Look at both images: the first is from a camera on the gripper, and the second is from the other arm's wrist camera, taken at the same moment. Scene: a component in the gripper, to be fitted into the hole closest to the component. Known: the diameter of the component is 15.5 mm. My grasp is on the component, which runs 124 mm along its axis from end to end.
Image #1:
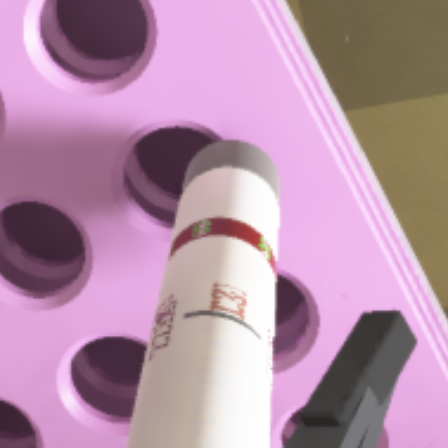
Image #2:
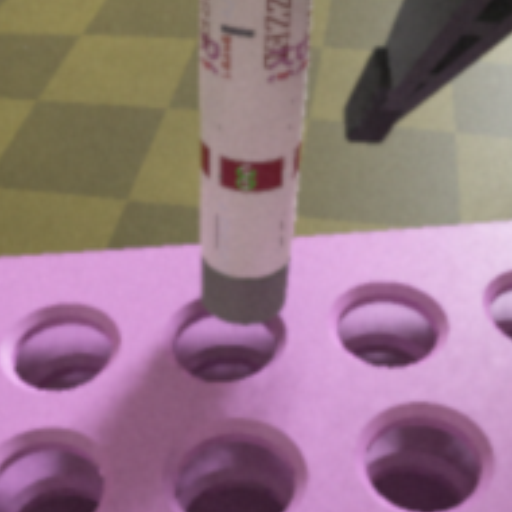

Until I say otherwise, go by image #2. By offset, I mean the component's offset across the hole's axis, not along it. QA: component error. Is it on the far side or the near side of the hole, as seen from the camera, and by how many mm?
Far side, 8.7 mm

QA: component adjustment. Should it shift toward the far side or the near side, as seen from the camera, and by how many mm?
Near side, 8.7 mm

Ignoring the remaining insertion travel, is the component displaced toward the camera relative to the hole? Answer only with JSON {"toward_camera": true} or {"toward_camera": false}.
{"toward_camera": false}

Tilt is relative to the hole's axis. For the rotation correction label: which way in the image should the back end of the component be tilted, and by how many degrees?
Left, 4°

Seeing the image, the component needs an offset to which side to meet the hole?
The left

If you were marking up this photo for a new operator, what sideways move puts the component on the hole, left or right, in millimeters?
Left, 3.7 mm

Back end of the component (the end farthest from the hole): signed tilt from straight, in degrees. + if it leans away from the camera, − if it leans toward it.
-2°
